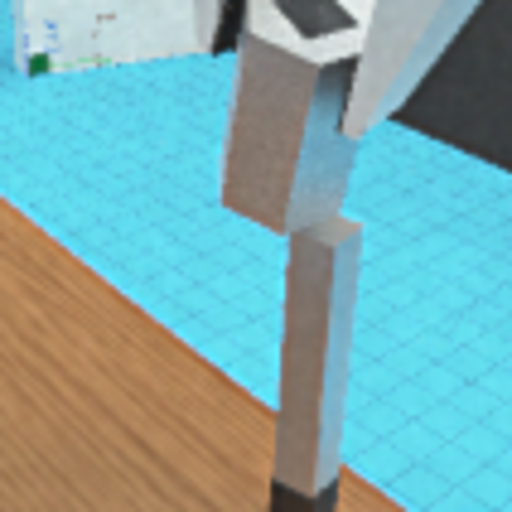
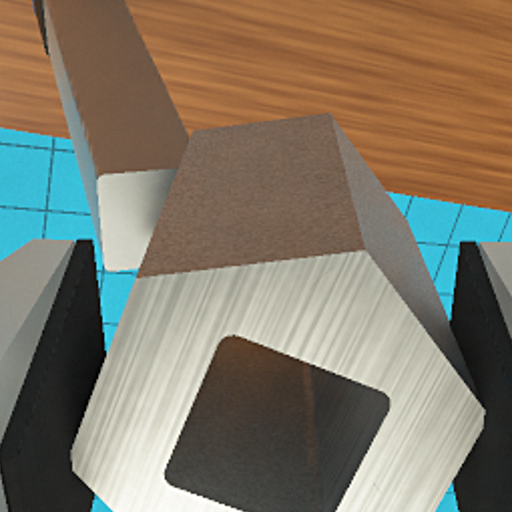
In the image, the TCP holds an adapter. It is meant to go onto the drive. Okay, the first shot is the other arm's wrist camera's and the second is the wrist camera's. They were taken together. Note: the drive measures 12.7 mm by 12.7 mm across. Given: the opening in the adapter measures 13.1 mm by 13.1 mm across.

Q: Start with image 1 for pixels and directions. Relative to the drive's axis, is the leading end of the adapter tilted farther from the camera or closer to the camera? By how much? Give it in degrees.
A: Farther, 19°

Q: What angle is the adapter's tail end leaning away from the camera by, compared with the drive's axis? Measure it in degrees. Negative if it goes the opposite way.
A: -19

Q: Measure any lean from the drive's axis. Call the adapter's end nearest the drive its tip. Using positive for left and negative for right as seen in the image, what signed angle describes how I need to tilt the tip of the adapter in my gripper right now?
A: -7°

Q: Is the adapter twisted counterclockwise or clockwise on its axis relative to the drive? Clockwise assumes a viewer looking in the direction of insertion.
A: Clockwise

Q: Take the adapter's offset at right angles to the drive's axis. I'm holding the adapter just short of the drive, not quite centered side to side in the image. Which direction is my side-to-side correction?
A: Rightward.

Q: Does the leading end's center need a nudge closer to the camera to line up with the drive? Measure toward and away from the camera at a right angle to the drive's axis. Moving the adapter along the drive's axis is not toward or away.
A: Yes

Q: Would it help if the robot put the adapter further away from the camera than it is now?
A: No
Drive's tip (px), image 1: (326, 226)
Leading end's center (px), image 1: (279, 185)
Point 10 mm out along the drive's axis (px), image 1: (329, 186)
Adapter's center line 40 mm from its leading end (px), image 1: (307, 50)
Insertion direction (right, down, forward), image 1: [-0.05, 0.89, 0.45]
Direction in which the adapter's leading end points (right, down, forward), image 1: [-0.15, 0.68, 0.71]
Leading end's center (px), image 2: (276, 236)
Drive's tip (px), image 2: (154, 220)
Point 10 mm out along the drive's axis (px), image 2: (169, 263)
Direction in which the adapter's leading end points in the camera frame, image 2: [0.00, -0.44, 0.90]
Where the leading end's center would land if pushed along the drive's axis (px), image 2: (264, 214)
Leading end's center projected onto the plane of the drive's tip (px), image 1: (277, 206)
